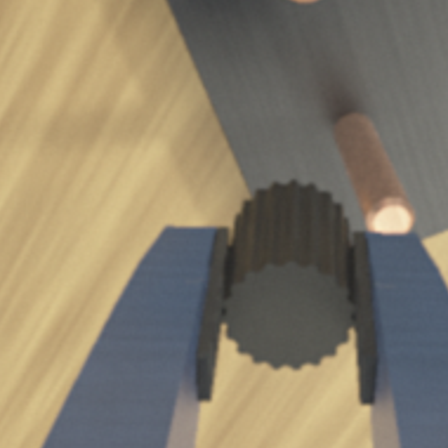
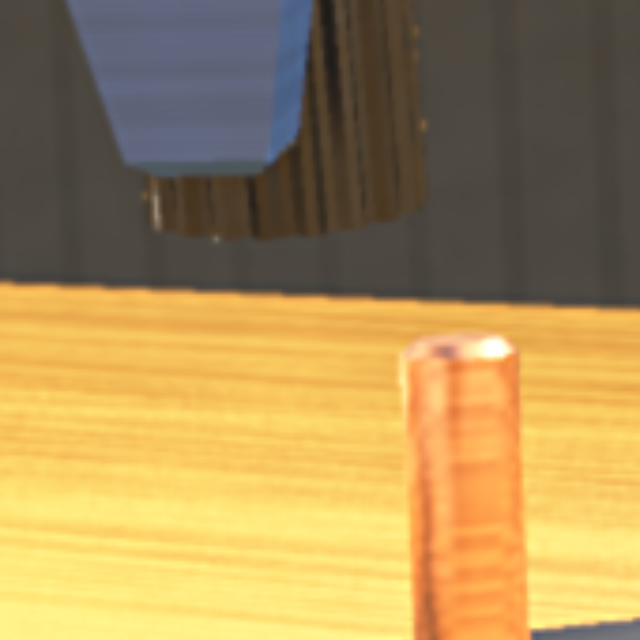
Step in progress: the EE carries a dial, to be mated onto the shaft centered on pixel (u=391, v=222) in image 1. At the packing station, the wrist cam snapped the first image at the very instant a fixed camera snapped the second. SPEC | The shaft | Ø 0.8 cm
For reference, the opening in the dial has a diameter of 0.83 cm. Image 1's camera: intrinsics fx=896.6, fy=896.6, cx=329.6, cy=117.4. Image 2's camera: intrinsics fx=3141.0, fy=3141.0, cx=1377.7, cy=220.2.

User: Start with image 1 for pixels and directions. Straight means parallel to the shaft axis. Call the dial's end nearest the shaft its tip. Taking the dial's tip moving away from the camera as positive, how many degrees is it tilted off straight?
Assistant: 3°

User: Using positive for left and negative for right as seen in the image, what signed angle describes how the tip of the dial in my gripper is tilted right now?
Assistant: -8°

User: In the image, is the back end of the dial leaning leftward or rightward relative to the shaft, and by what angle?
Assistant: Leftward, 8°

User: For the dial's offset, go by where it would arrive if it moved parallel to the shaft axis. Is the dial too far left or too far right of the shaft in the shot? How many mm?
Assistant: Left, 15.0 mm

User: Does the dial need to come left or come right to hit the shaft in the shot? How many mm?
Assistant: Right, 15.0 mm

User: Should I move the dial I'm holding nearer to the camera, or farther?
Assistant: I should move it farther.
